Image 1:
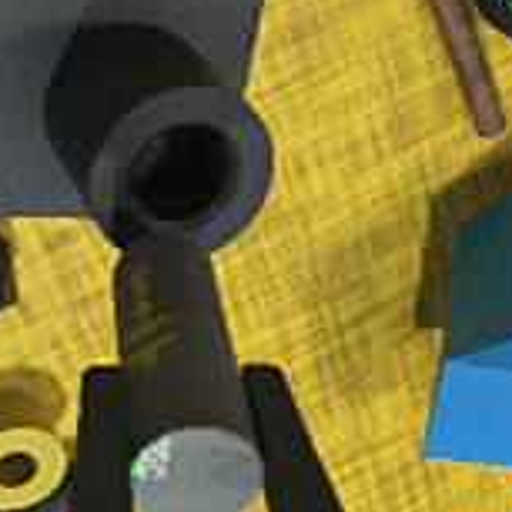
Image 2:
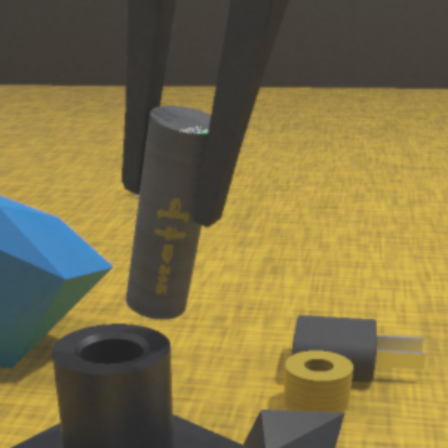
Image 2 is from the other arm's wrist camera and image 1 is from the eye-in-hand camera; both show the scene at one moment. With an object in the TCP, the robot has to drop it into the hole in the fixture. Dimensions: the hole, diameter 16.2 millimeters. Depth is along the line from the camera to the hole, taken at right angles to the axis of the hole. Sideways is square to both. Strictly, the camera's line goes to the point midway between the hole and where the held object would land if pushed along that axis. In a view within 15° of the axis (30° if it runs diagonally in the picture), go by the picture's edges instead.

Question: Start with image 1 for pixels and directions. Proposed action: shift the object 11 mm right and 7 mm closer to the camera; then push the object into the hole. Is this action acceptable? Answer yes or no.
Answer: No. Swing the object's back end 11° right and 9° farther from the camera, pivoting on its leading end. Then make that move, and push it straight in.
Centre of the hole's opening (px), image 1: x=184, y=178
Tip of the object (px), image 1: x=163, y=280
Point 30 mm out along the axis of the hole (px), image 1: x=261, y=280
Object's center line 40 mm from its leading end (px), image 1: x=191, y=447
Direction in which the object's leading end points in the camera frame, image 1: [0.00, -0.46, 0.89]
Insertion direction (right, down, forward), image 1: [-0.24, -0.47, 0.85]
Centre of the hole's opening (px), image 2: x=111, y=347
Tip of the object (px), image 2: x=155, y=302
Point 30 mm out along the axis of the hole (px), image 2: x=102, y=229
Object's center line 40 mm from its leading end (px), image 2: x=181, y=147
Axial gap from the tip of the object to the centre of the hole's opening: 9 mm
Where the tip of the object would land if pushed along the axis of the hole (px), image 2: x=157, y=336
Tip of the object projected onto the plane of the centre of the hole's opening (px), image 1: x=144, y=249

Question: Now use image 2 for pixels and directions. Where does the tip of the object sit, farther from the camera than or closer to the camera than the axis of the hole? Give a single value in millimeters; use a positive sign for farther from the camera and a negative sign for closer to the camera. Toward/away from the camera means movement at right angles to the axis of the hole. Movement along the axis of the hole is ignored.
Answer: 5

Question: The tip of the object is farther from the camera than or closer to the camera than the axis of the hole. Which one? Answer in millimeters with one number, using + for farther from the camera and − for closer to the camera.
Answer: 5

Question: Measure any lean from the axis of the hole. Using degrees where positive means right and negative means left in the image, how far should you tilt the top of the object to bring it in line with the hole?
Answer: -10°
